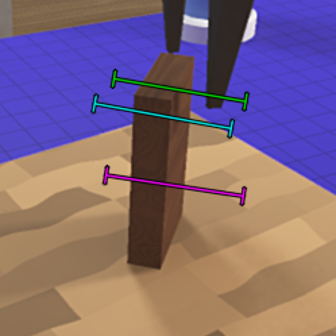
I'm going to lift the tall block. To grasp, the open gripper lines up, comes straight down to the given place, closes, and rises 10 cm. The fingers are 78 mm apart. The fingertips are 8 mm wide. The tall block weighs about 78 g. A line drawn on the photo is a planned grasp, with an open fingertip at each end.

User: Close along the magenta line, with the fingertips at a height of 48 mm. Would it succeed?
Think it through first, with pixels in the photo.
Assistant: Open fingertips: (106, 175) and (243, 196)
Way in: clear.
The fingers overlap it by 59 mm from their tips.
Width at the pads: 24 mm
Once gripped, the pads press on it head-on.
Weight: about 78 g
Center of mass: (160, 161), 15 mm horizontally from the middle of where it's gripped
The pads can hold that.
Answer: Yes
